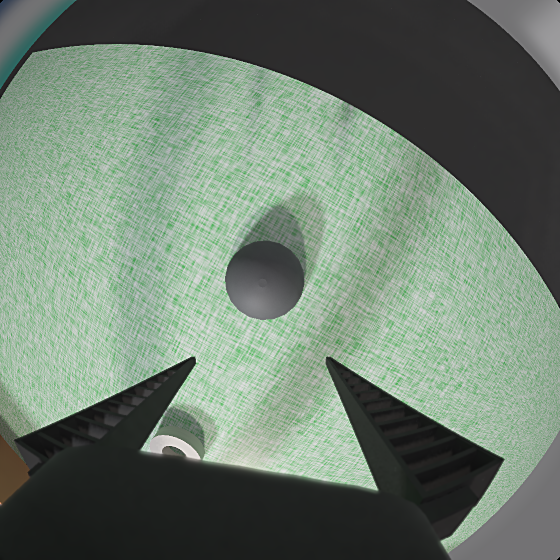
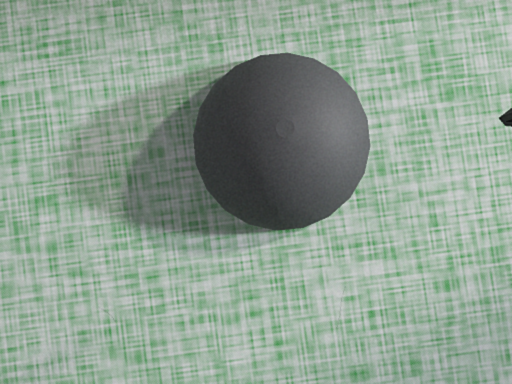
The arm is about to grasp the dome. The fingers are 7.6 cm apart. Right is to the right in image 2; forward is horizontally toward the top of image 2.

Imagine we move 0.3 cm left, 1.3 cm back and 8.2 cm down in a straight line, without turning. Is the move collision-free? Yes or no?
Yes
